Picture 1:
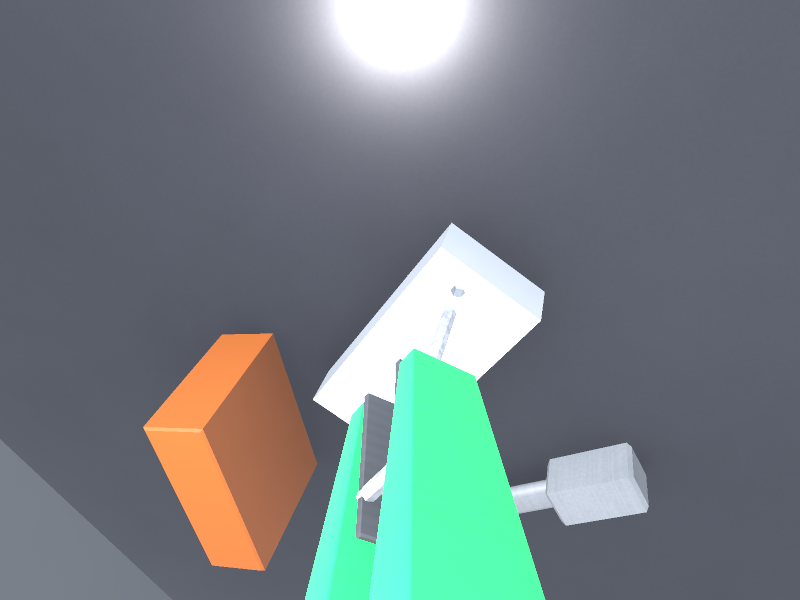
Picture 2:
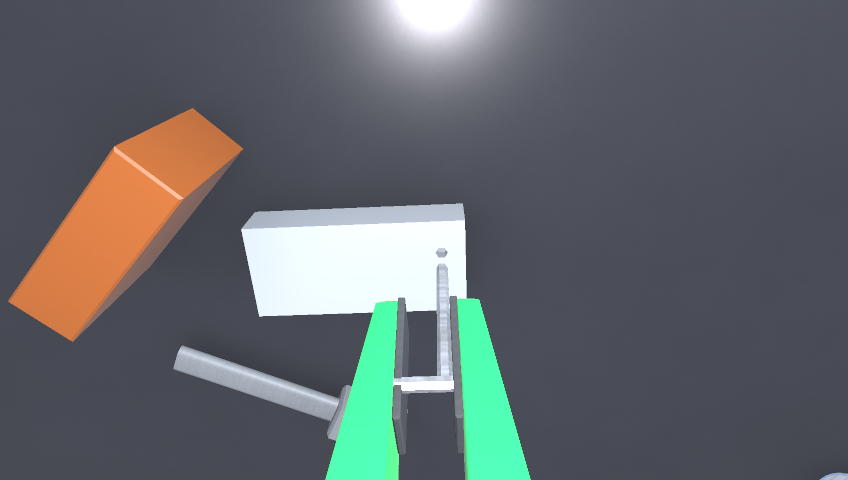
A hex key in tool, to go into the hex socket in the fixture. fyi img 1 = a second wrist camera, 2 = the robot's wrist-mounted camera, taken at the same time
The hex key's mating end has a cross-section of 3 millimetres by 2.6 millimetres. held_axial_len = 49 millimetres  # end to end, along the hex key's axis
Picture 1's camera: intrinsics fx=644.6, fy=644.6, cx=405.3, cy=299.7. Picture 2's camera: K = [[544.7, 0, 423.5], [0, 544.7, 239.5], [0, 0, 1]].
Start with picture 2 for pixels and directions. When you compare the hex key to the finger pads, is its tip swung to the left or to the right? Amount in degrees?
0.0°
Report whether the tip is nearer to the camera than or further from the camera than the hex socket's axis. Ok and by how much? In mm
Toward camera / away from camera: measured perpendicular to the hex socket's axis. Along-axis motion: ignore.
nearer, 0.1 mm
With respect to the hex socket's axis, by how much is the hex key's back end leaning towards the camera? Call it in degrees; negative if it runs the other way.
0.0
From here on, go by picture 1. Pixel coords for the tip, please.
(449, 312)
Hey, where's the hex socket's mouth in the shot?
(457, 291)
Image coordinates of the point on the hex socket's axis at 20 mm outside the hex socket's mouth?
(440, 340)
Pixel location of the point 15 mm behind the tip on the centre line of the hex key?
(435, 352)
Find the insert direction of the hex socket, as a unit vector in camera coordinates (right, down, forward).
[0.24, -0.52, 0.82]
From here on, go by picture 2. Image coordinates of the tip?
(442, 267)
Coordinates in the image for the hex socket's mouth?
(441, 252)
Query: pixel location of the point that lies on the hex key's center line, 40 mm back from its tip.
(444, 359)
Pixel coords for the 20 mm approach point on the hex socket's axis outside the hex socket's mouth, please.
(442, 288)
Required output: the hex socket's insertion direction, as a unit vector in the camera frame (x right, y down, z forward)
[0.02, -0.42, 0.91]
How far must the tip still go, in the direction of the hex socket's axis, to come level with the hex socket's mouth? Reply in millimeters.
9.3 mm
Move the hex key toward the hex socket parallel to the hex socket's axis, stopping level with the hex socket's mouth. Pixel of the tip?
(441, 252)
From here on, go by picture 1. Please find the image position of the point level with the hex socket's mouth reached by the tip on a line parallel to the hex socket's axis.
(457, 291)
